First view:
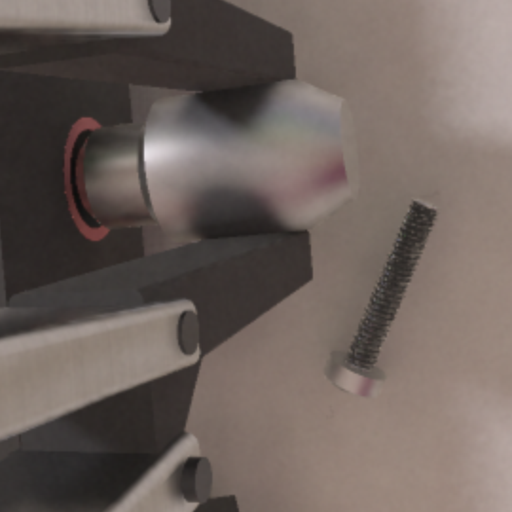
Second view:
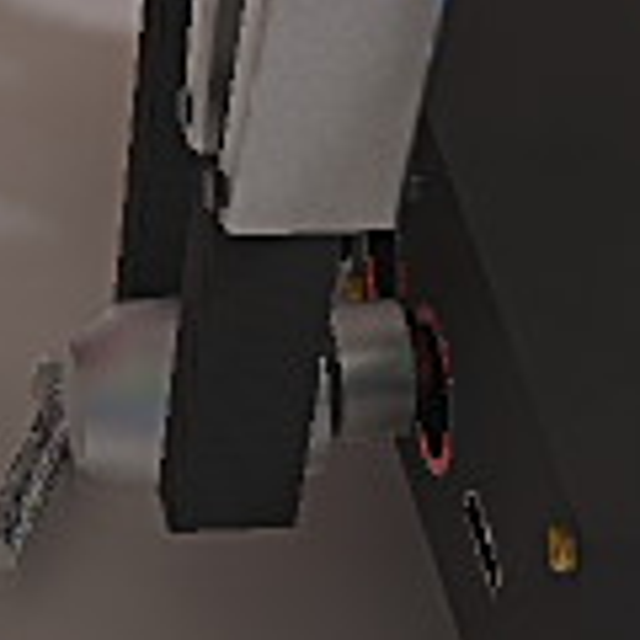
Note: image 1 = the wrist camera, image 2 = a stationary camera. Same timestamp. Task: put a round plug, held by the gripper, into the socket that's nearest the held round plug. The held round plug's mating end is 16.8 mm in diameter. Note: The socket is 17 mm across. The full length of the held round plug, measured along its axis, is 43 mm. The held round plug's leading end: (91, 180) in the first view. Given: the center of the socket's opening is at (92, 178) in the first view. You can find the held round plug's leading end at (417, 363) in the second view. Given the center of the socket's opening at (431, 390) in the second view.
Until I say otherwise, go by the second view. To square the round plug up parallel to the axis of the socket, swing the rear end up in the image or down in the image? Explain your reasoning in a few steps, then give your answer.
Tip at (417, 363)
30 mm back along its center line: (178, 393)
If it were straight, that would be at (176, 386)
The difference has a component of 7.9 px down in the image
At about 8.33 px/mm, that's 7.9 / 8.33 = 0.9 mm
Its rear end leans asin(0.9 / 30) = 2° that way, so its tip points up in the image
So: Up

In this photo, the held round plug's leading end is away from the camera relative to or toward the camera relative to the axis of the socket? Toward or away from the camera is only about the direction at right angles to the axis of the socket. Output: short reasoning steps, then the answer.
The second view: tip at (417, 363), socket at (431, 390)
The first view: tip at (91, 180), socket at (92, 178)
Let g be the gap along the axis, d the offset away from the second view's camera, and s the offset downward in the second view
s ≈ -3.5 mm
In the second view it looks 1.3 mm out along the axis: 0.98 g + 0.22 d = 1.3
In the first view it looks 0.2 mm across the axis (down is positive): 0.76 d - 0.65 s = 0.2
Solving: g = 1.9 mm, d = -2.7 mm
So: Toward
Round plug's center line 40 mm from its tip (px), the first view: (330, 150)
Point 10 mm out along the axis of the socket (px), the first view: (147, 174)
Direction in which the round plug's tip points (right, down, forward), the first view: [-0.96, 0.11, 0.27]
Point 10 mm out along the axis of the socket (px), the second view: (351, 398)
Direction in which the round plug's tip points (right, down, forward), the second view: [0.98, -0.15, 0.15]
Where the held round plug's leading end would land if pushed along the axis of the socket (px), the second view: (433, 361)
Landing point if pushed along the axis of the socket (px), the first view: (80, 181)
